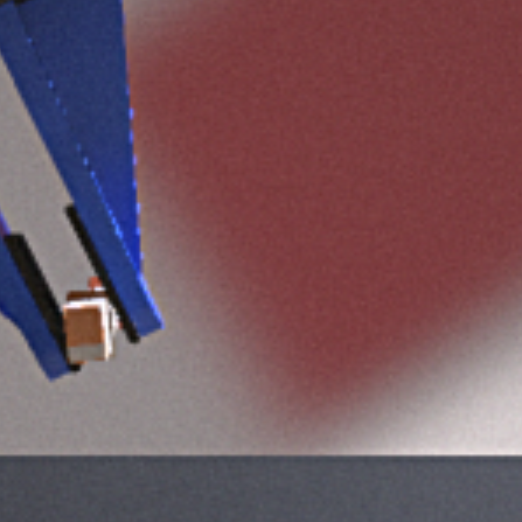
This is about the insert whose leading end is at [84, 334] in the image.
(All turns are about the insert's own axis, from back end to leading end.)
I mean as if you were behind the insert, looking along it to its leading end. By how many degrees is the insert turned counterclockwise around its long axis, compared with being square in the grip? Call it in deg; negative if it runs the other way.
20
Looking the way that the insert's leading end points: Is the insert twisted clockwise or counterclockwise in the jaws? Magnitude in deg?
20° counterclockwise
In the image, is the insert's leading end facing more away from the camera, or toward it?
toward
